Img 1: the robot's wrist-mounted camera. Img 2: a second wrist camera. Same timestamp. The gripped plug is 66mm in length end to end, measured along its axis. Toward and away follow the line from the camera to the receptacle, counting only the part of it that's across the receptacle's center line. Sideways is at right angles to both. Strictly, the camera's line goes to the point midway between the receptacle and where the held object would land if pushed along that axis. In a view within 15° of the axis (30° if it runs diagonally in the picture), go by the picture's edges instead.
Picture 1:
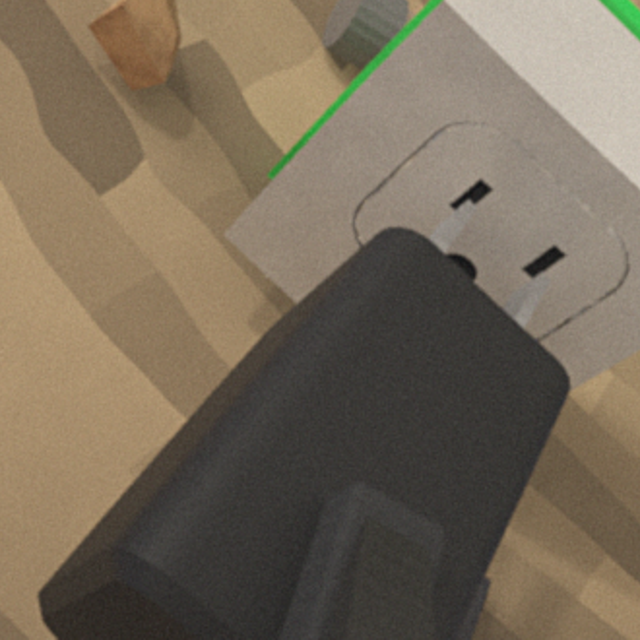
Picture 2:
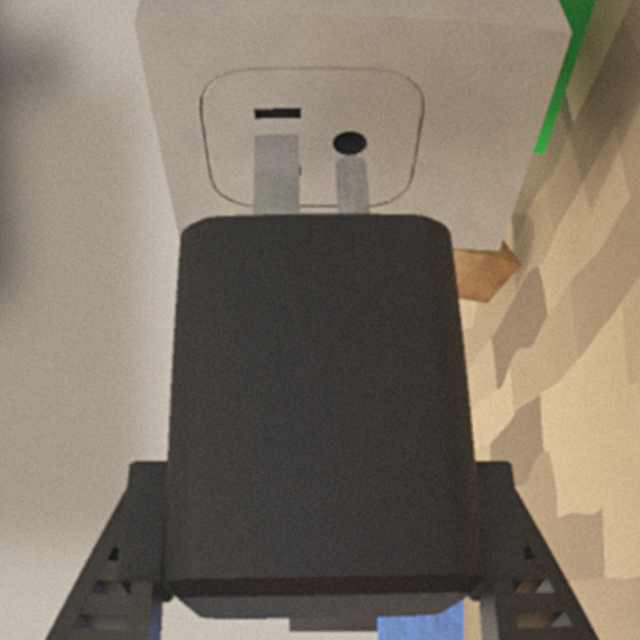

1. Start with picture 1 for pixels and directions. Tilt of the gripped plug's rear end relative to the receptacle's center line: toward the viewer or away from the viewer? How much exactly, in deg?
Toward, 1°
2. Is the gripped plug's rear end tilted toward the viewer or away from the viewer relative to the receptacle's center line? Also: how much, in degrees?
Toward, 1°
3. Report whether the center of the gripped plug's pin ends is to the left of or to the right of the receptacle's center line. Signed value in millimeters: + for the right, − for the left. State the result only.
-0.1
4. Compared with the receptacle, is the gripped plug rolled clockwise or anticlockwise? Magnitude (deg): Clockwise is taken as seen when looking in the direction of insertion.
0°
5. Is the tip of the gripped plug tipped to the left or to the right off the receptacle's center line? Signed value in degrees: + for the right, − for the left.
+5
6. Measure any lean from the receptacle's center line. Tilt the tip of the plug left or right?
Left
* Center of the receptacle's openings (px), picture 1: (484, 248)
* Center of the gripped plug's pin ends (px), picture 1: (472, 268)
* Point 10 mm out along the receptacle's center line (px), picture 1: (458, 296)
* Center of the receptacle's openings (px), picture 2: (311, 143)
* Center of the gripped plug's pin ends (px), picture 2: (312, 163)
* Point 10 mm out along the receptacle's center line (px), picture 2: (312, 188)
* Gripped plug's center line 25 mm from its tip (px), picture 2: (315, 302)
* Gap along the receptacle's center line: 4.4 mm
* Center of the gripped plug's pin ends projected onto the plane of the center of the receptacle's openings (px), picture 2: (311, 143)
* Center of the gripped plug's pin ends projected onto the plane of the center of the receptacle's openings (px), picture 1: (483, 248)
